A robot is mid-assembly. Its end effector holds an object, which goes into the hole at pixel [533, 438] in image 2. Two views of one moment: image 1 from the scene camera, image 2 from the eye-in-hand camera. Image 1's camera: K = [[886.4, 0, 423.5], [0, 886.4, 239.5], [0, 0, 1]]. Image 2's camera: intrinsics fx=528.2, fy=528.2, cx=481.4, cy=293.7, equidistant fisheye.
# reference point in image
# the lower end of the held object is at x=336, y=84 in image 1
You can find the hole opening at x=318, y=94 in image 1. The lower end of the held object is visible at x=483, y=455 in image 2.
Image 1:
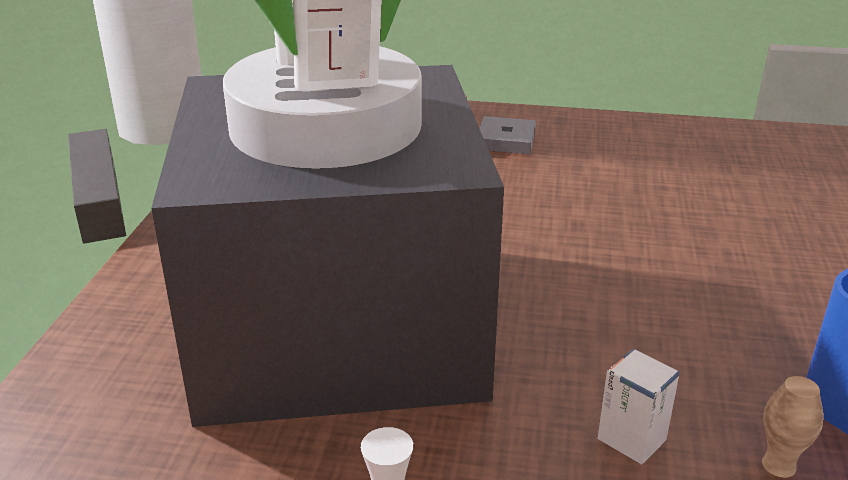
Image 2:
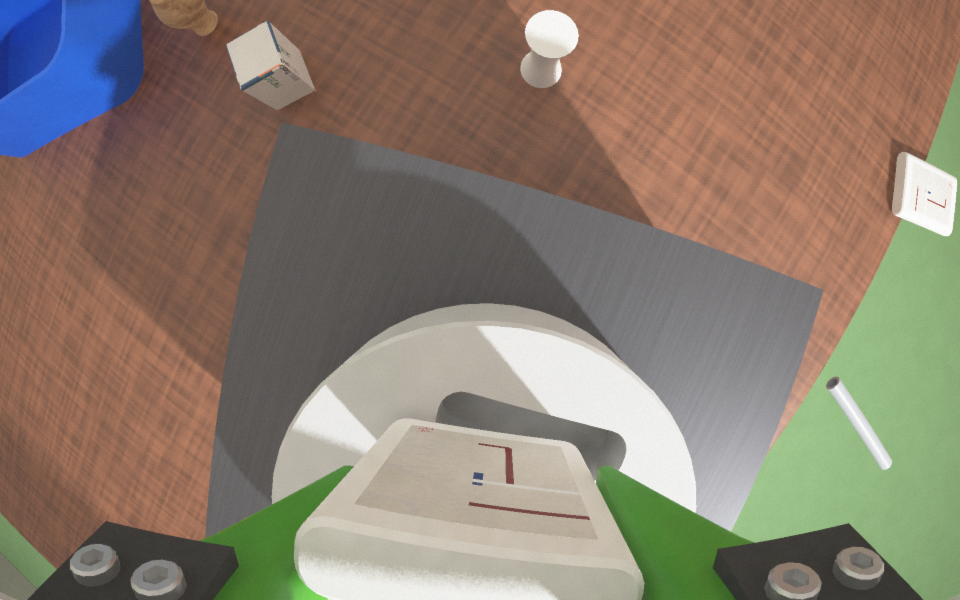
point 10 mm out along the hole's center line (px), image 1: x=316, y=72
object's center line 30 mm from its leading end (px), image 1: x=337, y=19
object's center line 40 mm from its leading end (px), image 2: x=470, y=556
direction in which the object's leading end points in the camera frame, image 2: [0.04, 0.01, 1.00]
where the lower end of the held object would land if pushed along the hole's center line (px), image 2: x=483, y=451
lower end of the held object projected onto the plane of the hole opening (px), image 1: x=336, y=89
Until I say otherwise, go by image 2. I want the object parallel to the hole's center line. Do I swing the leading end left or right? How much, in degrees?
left, 1 degree
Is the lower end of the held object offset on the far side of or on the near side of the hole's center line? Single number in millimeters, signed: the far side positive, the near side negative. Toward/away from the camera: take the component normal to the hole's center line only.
+1.6
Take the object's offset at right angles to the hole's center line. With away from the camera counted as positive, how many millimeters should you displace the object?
-1.6 mm
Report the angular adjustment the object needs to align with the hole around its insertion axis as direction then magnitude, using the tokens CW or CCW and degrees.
CW 8
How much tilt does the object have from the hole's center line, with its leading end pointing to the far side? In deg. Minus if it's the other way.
+7
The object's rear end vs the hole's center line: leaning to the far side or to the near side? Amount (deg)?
near side, 7 degrees
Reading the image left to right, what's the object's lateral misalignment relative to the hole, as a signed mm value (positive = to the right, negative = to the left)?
-9.4 mm
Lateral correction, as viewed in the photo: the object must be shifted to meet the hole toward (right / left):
Right
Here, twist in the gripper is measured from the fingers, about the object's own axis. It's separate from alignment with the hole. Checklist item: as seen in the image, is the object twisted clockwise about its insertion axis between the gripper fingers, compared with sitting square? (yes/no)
Yes
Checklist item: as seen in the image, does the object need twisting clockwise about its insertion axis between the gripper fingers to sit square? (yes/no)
No
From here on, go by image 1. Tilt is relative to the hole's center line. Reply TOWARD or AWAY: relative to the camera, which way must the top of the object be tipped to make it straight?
AWAY
